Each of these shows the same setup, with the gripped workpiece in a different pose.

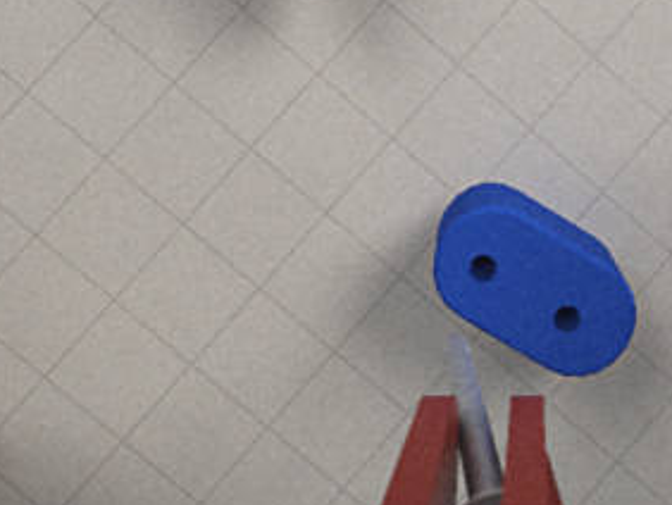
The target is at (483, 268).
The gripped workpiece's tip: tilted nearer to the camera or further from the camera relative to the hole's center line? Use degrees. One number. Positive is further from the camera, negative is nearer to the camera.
0
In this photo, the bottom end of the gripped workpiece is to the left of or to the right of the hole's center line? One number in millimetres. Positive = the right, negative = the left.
-6.0
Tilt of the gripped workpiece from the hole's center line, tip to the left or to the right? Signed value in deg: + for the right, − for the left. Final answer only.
-6
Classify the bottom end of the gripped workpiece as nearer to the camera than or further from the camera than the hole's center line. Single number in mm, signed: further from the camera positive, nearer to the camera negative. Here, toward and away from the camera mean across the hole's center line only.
+9.7

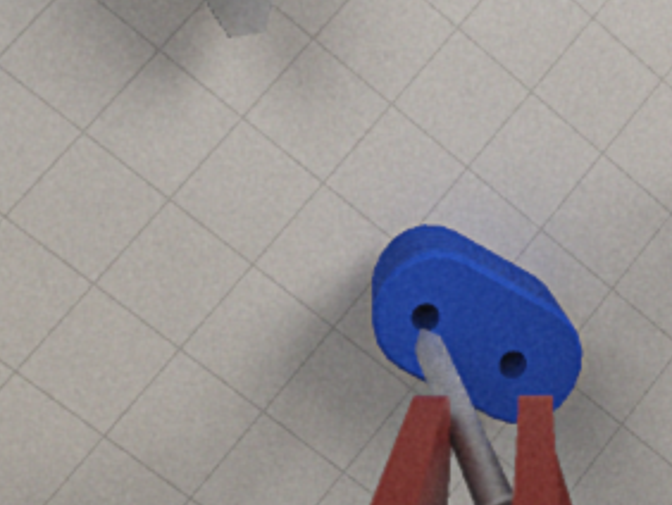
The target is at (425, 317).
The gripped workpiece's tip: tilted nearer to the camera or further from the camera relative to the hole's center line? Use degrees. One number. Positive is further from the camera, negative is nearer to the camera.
-5
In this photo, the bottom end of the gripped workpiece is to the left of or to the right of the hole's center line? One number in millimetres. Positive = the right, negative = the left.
-1.1
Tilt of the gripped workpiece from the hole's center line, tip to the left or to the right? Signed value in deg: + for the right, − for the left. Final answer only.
-5
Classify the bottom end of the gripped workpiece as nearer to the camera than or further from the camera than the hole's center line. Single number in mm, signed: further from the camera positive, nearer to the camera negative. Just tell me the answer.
+0.7

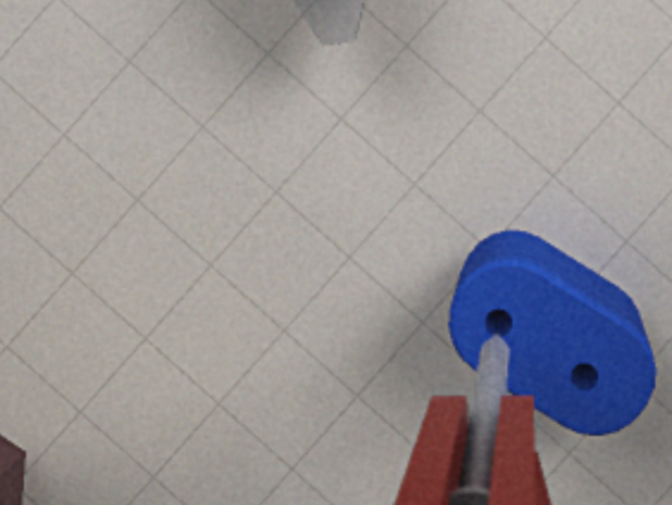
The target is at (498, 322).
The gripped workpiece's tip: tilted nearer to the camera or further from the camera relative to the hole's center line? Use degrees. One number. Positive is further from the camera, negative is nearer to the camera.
0
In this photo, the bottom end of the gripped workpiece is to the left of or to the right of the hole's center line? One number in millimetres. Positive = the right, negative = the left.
0.0
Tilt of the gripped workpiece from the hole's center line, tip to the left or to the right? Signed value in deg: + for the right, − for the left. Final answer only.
0
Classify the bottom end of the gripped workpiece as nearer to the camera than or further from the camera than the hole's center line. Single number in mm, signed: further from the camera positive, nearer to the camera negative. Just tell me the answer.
0.0

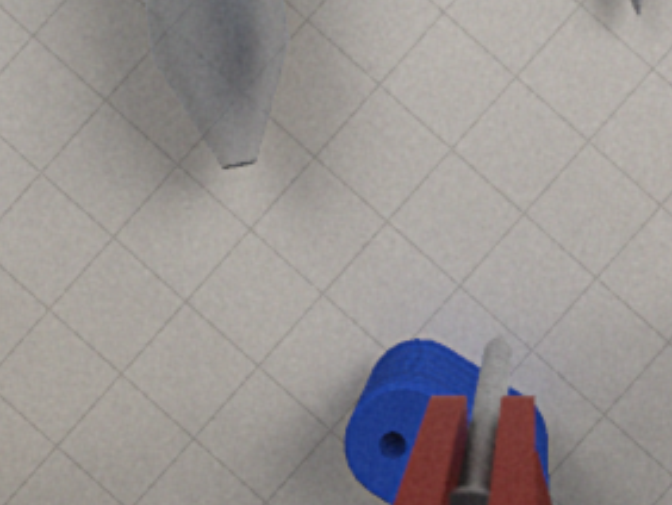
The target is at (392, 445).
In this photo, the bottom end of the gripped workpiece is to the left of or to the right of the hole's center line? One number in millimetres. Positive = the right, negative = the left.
+15.6
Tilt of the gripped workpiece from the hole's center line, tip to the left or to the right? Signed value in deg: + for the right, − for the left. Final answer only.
+1
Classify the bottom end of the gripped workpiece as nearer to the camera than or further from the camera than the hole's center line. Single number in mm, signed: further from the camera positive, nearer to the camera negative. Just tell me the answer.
-30.3

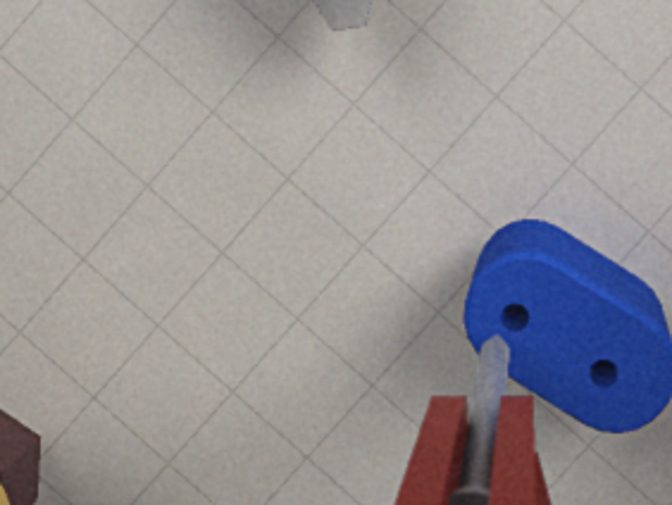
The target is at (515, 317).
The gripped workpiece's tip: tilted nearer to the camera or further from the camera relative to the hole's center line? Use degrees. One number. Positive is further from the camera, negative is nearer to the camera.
+2
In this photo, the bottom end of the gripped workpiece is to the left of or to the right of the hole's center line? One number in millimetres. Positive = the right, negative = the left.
-2.9
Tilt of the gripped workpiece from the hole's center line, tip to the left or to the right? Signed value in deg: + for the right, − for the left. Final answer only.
-1
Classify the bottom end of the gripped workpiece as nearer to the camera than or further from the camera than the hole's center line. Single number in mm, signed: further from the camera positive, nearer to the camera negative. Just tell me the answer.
+3.6

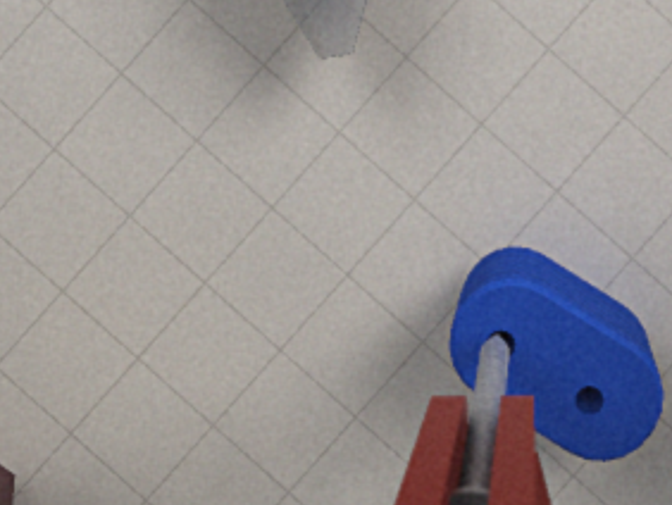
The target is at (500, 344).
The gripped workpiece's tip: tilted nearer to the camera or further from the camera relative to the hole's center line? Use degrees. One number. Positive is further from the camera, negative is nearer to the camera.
0
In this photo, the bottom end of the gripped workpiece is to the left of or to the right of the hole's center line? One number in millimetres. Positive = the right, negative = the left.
-1.0
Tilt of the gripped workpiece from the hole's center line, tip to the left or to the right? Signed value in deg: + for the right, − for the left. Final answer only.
0
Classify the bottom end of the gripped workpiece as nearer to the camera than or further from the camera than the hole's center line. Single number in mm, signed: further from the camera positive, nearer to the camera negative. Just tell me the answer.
-2.2

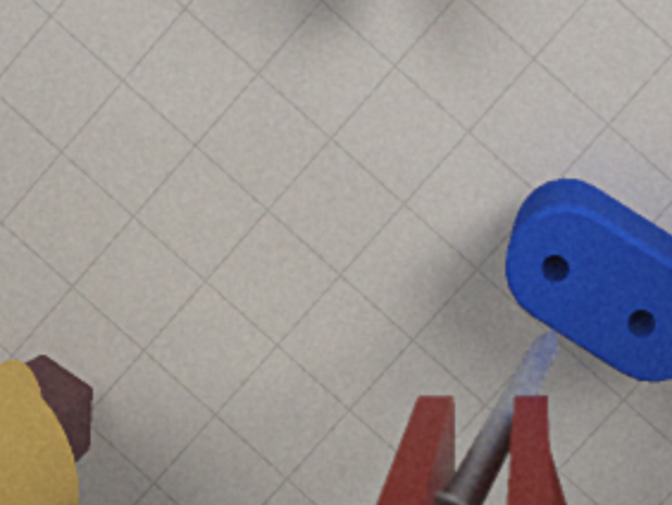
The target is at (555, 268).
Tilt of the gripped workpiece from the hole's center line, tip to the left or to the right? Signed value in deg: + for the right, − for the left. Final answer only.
+11
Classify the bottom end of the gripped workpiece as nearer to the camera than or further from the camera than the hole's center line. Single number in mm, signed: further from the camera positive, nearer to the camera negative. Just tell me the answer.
+9.5

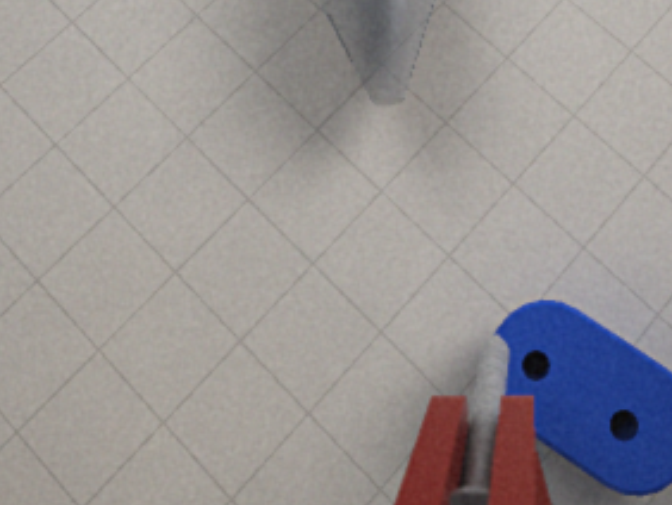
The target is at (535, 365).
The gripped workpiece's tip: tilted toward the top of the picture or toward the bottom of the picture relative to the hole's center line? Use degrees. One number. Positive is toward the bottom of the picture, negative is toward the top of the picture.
-20
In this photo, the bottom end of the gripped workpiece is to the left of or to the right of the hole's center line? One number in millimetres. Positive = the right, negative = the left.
-7.5
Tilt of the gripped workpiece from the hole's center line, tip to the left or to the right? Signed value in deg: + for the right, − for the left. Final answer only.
0
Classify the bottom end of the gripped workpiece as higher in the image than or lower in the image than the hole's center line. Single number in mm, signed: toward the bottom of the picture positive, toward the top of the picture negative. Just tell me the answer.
-5.5
